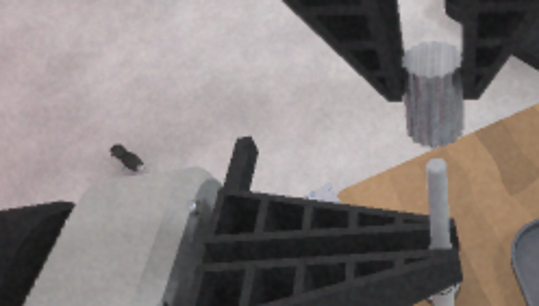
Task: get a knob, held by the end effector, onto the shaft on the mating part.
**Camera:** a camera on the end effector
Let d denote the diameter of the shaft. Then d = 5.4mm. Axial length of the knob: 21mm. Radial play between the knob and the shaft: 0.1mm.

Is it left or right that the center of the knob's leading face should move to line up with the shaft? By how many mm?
0 mm
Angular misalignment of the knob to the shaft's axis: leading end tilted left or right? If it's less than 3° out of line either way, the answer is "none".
none
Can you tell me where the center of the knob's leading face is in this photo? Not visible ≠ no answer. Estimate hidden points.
(435, 127)
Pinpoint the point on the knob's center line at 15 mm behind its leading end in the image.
(433, 80)
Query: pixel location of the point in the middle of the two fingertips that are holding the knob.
(433, 79)
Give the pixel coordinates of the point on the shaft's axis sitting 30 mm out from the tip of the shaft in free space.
(431, 76)
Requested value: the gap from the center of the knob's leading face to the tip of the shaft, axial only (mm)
15
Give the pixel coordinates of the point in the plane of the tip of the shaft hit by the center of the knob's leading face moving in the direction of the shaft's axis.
(437, 168)
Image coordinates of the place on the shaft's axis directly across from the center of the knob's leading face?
(434, 124)
